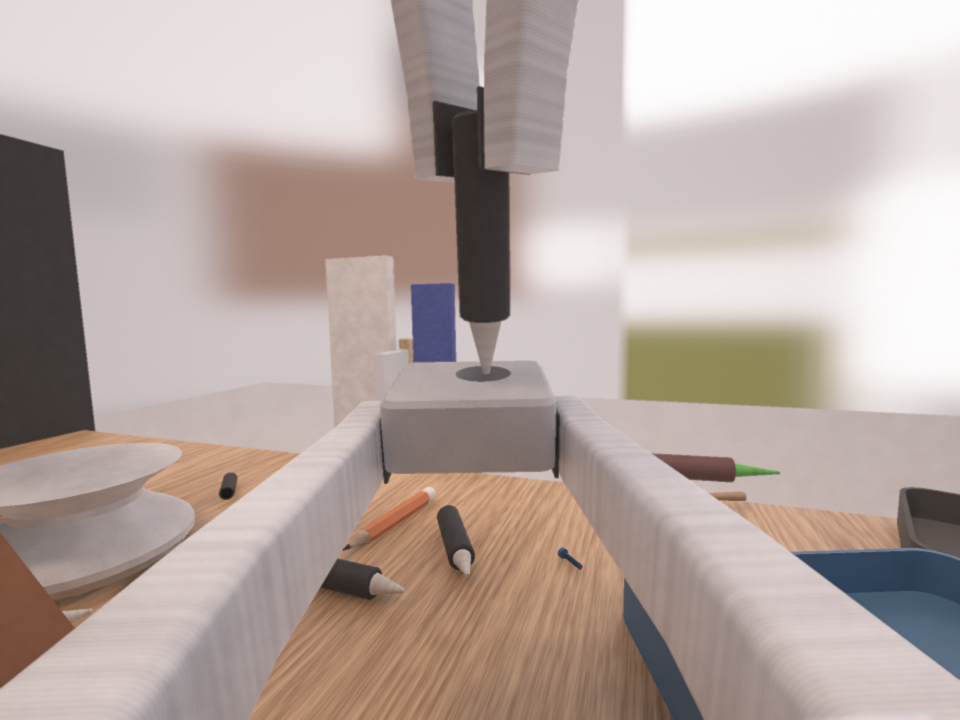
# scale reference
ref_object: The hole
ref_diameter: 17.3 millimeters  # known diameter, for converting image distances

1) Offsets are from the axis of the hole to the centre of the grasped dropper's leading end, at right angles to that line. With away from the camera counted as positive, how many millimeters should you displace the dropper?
6.3 mm

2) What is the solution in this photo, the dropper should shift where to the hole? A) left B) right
A
